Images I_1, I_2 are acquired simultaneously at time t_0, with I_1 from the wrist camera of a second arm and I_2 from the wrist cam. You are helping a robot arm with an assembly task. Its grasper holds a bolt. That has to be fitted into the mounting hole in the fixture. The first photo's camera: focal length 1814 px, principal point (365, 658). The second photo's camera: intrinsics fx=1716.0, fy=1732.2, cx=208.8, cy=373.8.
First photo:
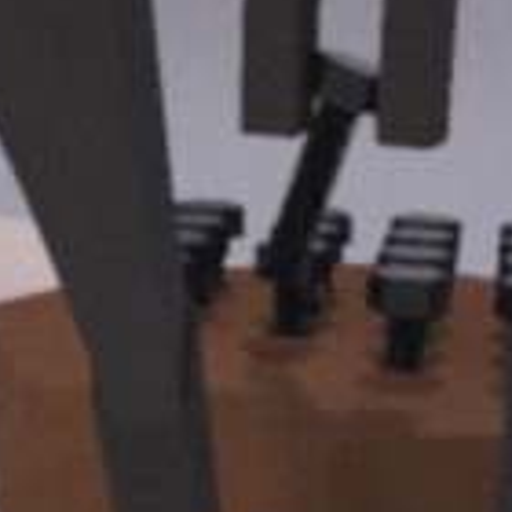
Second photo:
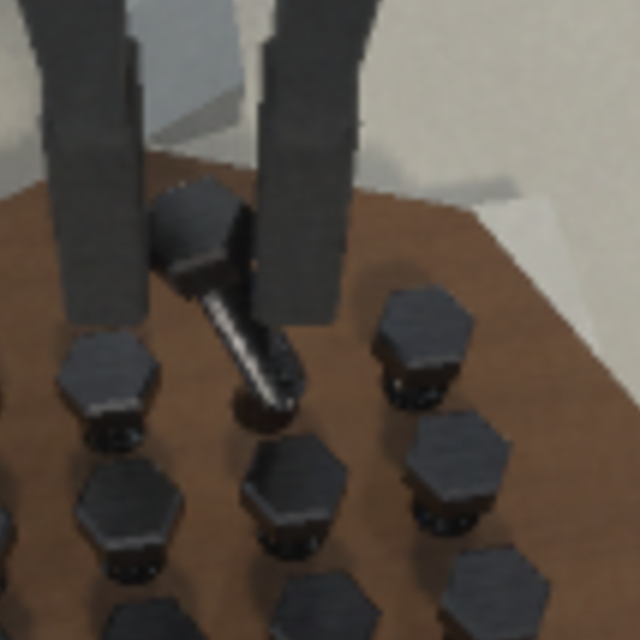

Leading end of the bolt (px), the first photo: (278, 278)
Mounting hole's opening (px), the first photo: (278, 356)
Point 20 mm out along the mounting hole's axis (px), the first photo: (283, 198)
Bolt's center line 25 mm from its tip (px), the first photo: (344, 91)
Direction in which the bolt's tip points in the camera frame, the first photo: [-0.35, 0.83, 0.44]
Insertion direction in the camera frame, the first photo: [-0.05, 0.92, 0.38]
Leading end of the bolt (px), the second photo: (280, 385)
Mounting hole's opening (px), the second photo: (264, 404)
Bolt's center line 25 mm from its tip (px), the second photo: (202, 244)
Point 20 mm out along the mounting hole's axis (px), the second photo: (270, 300)
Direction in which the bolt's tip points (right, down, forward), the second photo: [0.31, 0.51, 0.80]
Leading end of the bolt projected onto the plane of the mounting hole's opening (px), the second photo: (277, 431)
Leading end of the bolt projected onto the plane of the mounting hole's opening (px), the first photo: (275, 350)

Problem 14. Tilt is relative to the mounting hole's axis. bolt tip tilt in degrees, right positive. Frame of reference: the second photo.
18

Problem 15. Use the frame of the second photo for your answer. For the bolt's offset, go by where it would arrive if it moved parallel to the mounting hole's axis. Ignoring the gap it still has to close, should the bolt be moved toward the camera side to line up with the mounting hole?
No

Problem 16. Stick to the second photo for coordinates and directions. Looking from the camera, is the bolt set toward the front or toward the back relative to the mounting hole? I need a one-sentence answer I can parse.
It is set toward the front.

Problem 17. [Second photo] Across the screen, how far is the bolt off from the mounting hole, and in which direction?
1.5 mm to the right

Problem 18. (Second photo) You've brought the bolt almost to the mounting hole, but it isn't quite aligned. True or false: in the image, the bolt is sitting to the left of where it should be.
False

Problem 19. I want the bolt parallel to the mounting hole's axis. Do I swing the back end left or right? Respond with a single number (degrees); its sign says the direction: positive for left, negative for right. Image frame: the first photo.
17

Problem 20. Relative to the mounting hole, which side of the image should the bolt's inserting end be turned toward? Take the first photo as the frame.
Right

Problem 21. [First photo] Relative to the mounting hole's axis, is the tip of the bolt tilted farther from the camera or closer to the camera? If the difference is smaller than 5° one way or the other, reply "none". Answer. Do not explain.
Farther

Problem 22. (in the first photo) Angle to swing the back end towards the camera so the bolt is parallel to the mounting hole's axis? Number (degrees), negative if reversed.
-6
